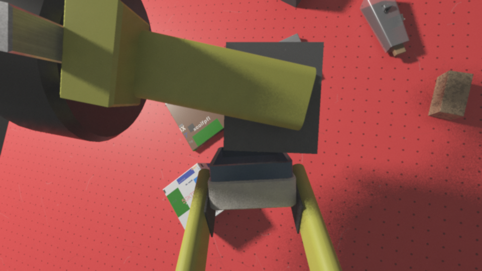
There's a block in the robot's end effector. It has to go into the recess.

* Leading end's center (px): (267, 146)
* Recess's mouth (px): (249, 153)
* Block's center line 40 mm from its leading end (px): (270, 65)
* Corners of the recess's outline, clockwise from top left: (221, 147), (277, 144), (288, 160), (212, 165)
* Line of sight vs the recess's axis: 75 degrees
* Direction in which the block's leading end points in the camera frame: [-0.03, 1.00, 0.08]
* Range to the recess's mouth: 12.5 cm
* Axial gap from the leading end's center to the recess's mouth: 8.5 mm
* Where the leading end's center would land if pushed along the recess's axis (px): (267, 162)
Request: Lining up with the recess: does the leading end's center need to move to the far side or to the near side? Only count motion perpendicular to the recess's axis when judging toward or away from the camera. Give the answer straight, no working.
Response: Far side
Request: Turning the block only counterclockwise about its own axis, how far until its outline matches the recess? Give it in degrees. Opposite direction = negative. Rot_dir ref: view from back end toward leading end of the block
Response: +3
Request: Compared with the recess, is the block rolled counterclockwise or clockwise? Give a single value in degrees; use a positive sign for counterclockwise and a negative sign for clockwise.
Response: -3
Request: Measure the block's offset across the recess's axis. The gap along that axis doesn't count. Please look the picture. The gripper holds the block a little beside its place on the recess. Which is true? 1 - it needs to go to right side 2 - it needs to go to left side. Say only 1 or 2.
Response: 2
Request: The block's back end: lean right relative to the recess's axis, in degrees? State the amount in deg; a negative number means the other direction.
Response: +5
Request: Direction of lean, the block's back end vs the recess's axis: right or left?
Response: Right
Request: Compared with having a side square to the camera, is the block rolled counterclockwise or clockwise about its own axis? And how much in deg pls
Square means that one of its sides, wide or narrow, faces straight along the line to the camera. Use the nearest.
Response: Counterclockwise, 3 degrees
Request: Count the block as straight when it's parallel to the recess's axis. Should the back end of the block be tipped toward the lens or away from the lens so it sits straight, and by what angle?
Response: Toward the lens, 6°
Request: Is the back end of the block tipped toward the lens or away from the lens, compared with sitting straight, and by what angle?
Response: Away from the lens, 6°
